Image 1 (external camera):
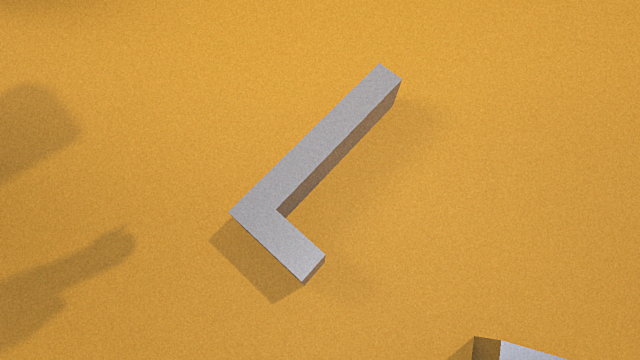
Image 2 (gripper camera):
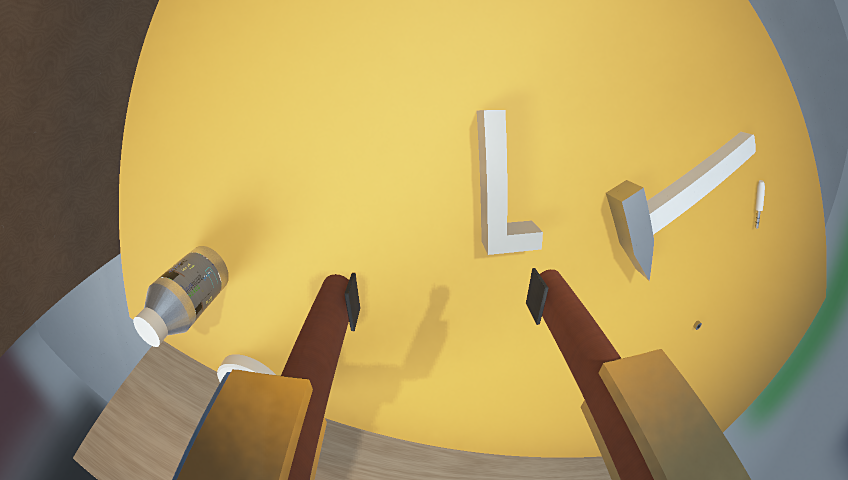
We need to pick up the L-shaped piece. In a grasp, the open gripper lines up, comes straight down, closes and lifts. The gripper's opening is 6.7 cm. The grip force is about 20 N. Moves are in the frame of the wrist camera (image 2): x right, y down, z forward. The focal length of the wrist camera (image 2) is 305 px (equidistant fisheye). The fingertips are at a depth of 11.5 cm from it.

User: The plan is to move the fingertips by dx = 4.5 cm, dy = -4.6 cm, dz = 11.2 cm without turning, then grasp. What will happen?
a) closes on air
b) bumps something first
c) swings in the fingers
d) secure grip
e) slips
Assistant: d

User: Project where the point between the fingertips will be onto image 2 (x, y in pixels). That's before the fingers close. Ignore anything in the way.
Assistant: (494, 204)
